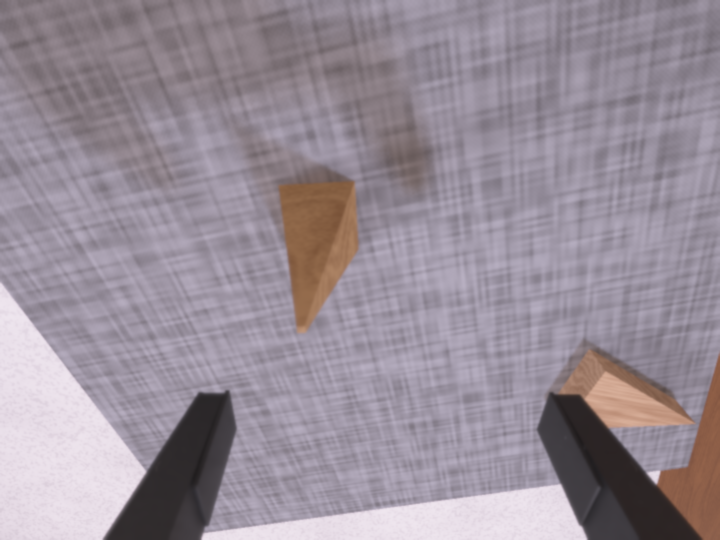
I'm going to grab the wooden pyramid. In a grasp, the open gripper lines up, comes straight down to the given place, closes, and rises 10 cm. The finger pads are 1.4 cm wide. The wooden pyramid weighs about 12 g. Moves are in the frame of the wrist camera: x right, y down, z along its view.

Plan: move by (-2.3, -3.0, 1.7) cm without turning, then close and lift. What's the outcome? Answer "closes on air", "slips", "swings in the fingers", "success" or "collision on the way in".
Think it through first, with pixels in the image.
Open fingertips: (172, 289) and (439, 291)
Their height above the table: 4.6 cm
Way in: clear.
The fingers overlap it by 2.3 cm from their tips.
Width at the pads: 1.0 cm
Once gripped, the pads press on it about 10° from head-on.
Weight: about 12 g
Center of mass: (316, 239), 0.1 cm horizontally from the middle of where it's gripped
The pads can hold that.
Answer: success

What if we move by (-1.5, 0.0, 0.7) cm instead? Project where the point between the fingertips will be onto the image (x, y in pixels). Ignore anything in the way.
(333, 402)

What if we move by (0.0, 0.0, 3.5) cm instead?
(382, 376)

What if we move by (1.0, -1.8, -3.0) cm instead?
(452, 368)

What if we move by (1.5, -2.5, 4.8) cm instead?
(419, 299)

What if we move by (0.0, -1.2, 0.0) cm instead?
(389, 365)

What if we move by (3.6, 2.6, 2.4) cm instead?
(499, 467)

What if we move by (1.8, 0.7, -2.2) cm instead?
(484, 479)

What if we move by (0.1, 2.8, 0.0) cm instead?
(394, 518)
